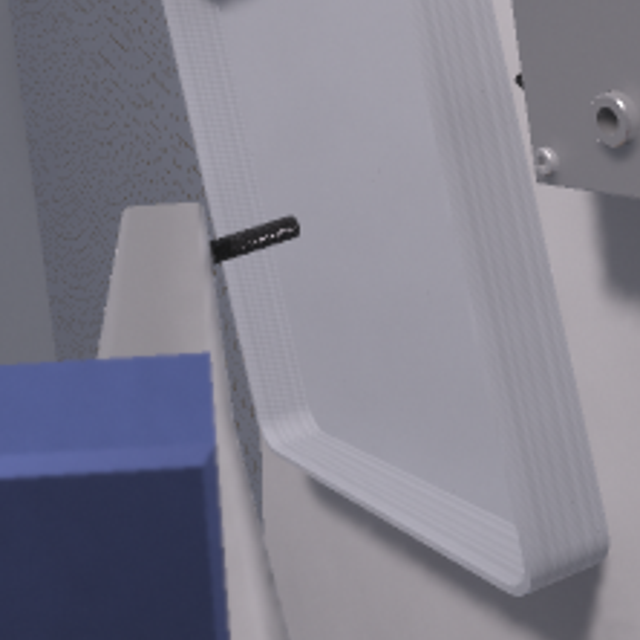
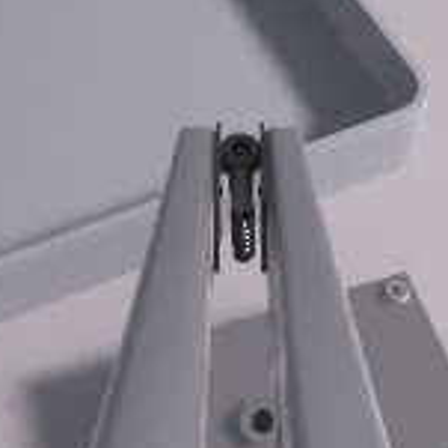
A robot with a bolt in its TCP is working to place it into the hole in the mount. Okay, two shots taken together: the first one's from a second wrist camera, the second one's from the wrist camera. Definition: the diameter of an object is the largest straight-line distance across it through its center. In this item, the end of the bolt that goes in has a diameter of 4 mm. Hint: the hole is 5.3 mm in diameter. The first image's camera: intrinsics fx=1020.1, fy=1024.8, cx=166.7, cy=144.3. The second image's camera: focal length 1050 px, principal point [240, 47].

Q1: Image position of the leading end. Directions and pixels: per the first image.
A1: [294, 226]
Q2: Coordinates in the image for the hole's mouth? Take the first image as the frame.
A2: [607, 121]
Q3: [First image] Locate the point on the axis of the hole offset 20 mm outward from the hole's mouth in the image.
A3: [517, 144]
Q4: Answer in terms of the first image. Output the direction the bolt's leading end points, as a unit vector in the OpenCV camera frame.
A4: [0.91, -0.25, 0.34]
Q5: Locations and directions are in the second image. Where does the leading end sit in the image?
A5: [243, 253]
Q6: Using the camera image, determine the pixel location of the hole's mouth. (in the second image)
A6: [262, 421]
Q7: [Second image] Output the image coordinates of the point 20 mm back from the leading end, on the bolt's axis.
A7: [241, 186]
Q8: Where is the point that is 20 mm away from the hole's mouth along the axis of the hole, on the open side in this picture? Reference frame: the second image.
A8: [263, 377]
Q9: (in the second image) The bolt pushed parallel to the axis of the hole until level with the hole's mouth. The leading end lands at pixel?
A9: [243, 421]
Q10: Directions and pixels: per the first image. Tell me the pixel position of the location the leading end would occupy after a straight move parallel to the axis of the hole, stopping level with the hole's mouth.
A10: [605, 141]
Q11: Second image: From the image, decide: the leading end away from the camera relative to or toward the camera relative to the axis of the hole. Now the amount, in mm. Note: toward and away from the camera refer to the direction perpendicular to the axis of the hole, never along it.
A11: 0 mm
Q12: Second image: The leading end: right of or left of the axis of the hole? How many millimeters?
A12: Left, 4 mm
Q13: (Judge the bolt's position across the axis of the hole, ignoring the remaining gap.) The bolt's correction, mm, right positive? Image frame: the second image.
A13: 4 mm
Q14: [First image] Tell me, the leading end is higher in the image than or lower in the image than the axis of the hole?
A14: Lower
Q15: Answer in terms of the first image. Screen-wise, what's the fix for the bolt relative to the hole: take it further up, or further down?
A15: Take it further up on the screen.
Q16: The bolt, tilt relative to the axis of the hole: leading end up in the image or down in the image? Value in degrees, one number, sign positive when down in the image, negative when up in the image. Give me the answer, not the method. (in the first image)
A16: -2
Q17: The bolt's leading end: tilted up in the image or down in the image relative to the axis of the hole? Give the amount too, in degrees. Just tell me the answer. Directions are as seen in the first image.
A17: Up, 2 degrees
